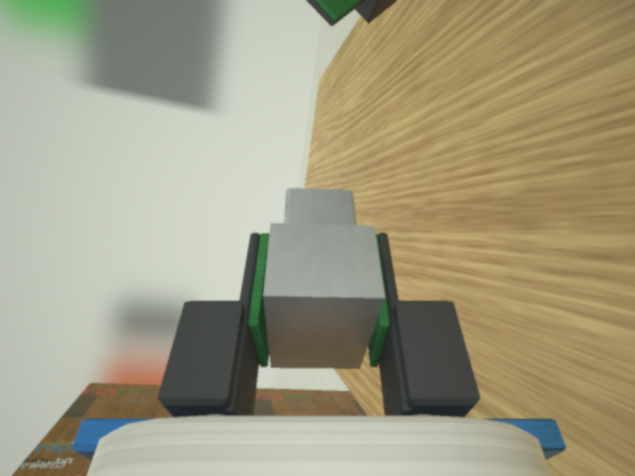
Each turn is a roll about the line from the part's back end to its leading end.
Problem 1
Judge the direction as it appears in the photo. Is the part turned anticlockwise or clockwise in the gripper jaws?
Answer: Clockwise
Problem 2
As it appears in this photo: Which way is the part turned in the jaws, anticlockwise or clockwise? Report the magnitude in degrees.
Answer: 3° clockwise
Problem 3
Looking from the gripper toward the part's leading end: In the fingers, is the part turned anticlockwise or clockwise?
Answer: Clockwise
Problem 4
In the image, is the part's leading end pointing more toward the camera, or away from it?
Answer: Away
